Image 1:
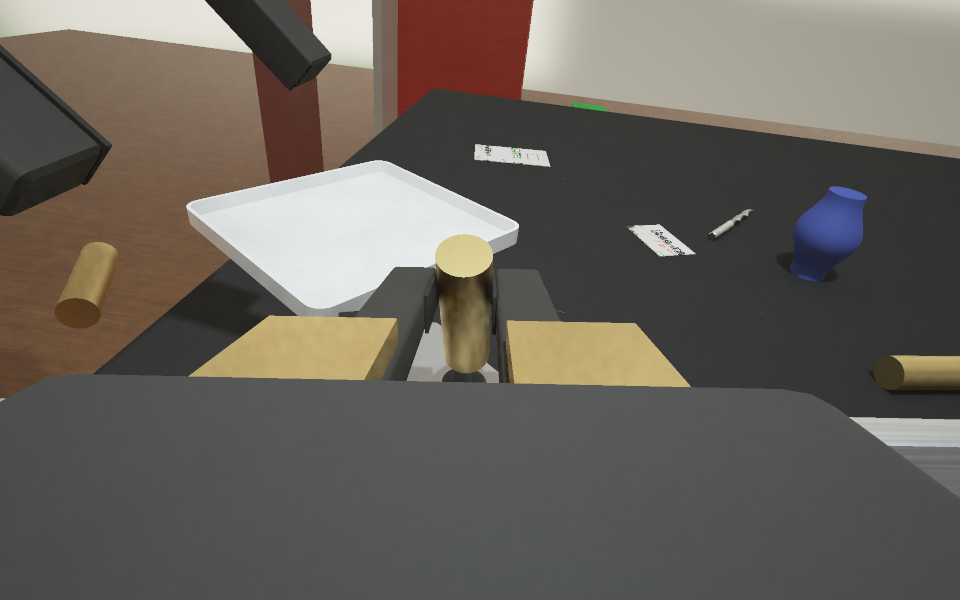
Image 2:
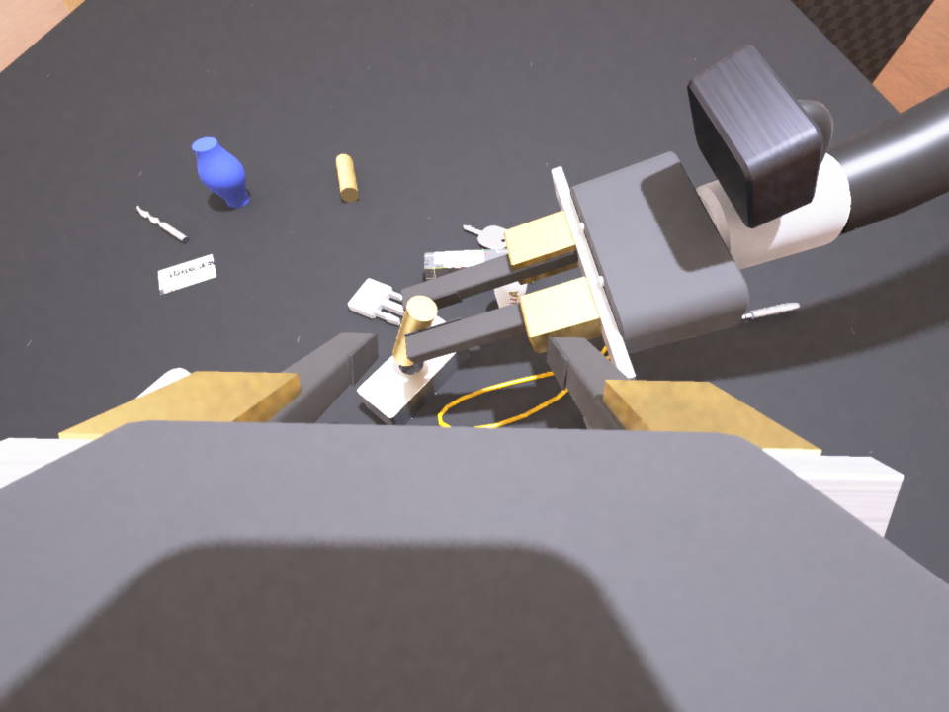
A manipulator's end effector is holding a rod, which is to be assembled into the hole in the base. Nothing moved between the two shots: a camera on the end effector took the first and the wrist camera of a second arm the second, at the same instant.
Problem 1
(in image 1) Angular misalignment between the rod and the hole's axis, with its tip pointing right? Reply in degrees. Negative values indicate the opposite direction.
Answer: 3.8
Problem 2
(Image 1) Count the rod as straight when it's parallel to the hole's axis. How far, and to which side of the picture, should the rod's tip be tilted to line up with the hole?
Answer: 3.8° to the left
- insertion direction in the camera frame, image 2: [0.02, 0.52, 0.86]
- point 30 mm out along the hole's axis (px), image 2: (403, 339)
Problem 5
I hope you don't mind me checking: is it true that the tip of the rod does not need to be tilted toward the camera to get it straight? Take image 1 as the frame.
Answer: No
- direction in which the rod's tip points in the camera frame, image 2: [-0.31, 0.47, 0.83]
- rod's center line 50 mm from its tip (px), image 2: (421, 311)
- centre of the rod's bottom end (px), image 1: (466, 353)
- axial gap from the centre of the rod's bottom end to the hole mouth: 12 mm
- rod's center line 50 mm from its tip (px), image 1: (464, 263)
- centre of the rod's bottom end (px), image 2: (405, 354)
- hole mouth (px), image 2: (411, 363)
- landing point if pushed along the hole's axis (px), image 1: (464, 378)
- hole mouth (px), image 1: (464, 382)
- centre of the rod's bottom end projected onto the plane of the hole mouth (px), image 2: (408, 364)
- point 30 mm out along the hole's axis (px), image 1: (470, 318)
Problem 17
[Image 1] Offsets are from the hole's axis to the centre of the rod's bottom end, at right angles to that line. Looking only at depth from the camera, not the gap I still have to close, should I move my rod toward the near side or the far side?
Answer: Toward the near side.
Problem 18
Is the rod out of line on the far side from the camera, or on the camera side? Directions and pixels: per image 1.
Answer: On the far side from the camera, 2 mm.
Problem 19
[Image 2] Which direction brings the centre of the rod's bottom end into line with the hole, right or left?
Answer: right
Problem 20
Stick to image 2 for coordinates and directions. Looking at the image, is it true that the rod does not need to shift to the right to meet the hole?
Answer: No
